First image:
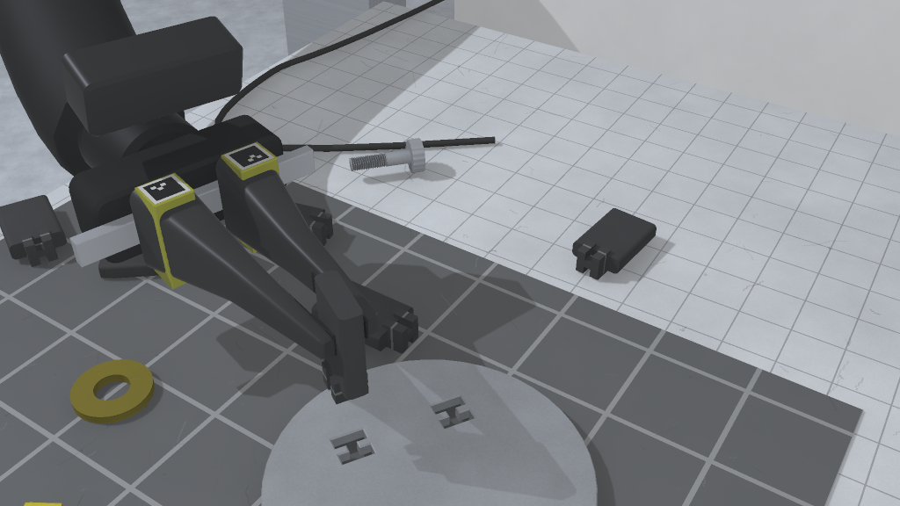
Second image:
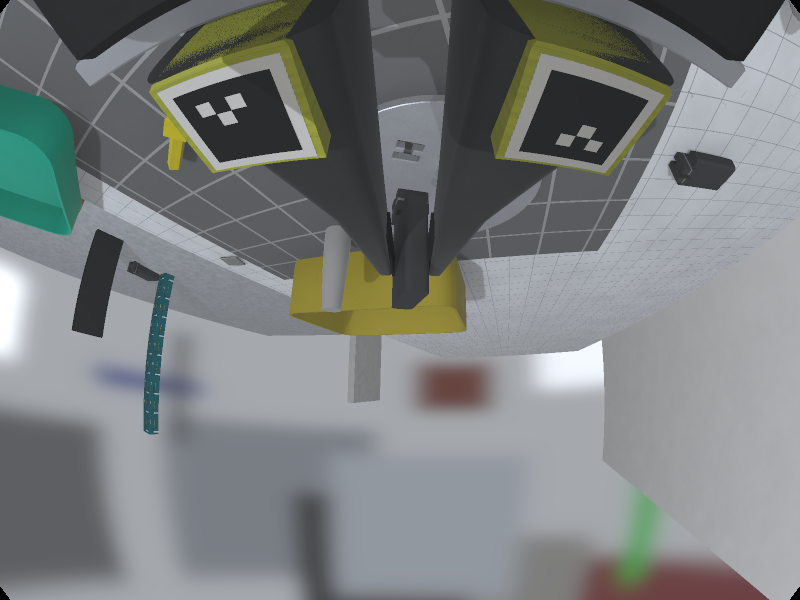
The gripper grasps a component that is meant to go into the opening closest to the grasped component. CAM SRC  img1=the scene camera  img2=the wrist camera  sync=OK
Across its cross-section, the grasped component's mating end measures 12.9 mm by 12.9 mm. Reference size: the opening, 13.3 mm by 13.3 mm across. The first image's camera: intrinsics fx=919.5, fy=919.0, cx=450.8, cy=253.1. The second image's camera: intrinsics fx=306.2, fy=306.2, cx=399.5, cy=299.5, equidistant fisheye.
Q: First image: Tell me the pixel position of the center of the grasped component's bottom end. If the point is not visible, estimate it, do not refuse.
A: (346, 388)

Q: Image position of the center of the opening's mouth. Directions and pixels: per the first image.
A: (352, 445)

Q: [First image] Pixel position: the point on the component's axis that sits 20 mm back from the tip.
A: (342, 349)

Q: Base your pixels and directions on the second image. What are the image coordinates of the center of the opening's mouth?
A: (408, 152)

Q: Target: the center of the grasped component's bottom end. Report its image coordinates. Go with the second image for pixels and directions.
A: (409, 198)

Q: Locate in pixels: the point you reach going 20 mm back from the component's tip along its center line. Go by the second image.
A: (409, 239)

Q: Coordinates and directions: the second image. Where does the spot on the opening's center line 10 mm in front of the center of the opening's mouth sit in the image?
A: (408, 167)

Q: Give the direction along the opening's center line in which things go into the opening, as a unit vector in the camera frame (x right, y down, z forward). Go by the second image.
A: [0.02, -0.96, 0.26]

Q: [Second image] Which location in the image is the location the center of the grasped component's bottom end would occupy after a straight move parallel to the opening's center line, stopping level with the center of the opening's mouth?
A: (409, 148)

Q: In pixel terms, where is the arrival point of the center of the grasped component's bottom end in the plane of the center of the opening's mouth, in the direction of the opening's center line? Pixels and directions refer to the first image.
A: (350, 441)

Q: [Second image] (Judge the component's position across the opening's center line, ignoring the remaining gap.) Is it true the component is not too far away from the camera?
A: Yes

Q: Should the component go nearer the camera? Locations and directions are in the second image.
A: No

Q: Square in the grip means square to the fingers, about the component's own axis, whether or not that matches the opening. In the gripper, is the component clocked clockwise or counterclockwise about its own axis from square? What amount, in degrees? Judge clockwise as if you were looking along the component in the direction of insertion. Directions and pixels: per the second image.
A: 14° clockwise

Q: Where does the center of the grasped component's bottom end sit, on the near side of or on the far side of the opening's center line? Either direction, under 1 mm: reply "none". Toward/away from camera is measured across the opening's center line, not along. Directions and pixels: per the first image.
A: Far side

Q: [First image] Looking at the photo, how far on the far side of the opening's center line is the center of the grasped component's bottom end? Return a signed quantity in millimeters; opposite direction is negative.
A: 2.5
